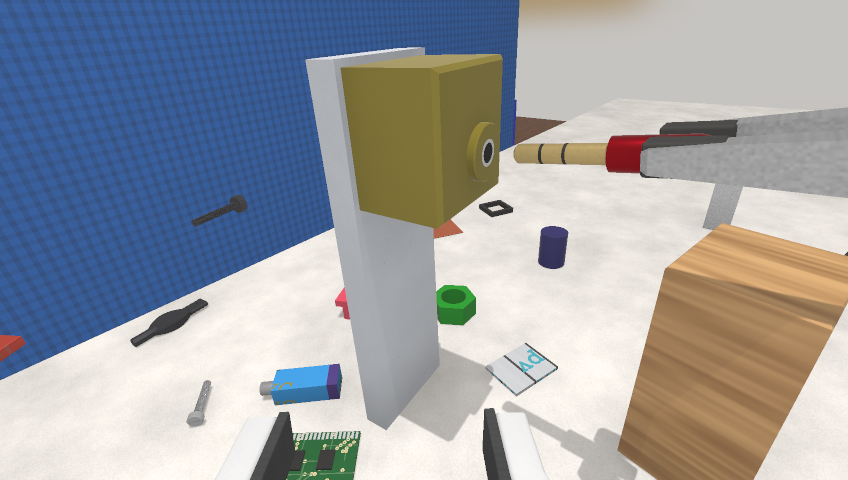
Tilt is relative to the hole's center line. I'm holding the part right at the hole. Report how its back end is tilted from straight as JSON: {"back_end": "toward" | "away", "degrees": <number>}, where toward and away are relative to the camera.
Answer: {"back_end": "toward", "degrees": 8}
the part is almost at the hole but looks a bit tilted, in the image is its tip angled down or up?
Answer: its tip is angled down.
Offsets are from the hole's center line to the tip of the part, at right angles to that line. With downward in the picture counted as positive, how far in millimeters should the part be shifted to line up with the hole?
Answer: +0.9 mm
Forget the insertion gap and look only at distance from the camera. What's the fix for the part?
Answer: Move it toward the camera.
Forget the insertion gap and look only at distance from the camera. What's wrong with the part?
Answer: Too far from the camera.
